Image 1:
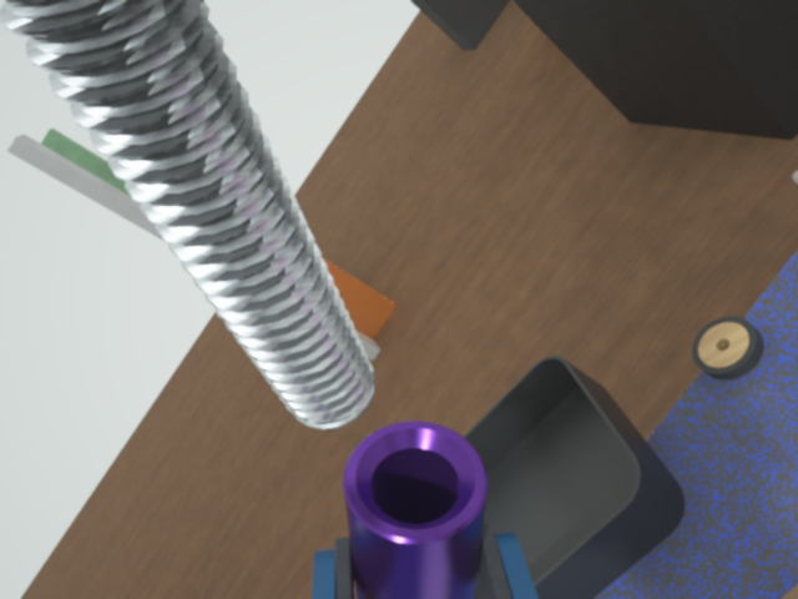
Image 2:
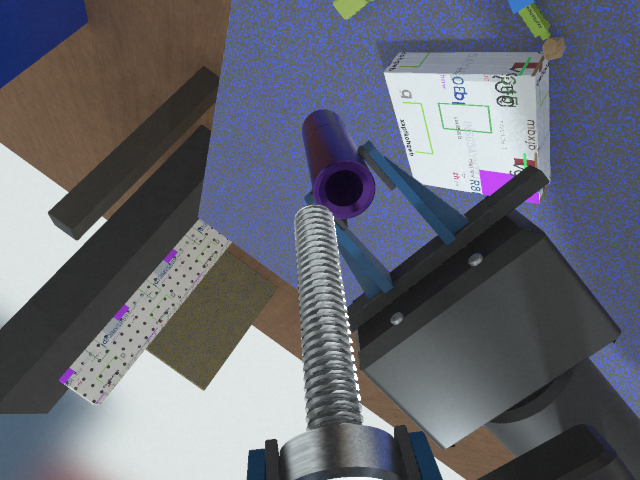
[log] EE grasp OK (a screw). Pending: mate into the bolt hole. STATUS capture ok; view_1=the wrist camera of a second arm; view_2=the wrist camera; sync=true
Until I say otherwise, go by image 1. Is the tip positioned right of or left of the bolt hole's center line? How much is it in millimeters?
Left, 10.4 mm

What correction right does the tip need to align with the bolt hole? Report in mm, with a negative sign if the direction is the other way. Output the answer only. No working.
10.4

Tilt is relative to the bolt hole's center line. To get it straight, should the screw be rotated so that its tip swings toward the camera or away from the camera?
Toward the camera

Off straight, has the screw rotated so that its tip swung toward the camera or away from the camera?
Away from the camera

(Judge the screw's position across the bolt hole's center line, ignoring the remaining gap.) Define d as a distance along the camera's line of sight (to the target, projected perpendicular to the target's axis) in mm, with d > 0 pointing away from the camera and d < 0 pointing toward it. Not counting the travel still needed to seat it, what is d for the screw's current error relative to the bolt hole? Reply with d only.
4.5

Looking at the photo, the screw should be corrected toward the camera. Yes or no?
Yes
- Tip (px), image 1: (332, 389)
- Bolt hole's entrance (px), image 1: (415, 475)
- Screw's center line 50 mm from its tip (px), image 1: (117, 25)
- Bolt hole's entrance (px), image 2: (344, 190)
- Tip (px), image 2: (313, 218)
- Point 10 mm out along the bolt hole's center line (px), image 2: (348, 202)
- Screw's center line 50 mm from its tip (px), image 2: (329, 366)
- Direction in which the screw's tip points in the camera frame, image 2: [-0.08, -0.69, 0.72]
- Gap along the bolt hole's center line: 13.2 mm
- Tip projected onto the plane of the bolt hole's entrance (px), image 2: (310, 201)
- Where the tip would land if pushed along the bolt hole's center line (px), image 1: (339, 454)

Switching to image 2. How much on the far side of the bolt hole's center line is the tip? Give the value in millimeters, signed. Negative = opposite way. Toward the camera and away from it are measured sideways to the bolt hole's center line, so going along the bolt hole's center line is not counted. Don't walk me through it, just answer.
0.6

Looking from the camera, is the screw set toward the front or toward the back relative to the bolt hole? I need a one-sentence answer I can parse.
It is set toward the back.
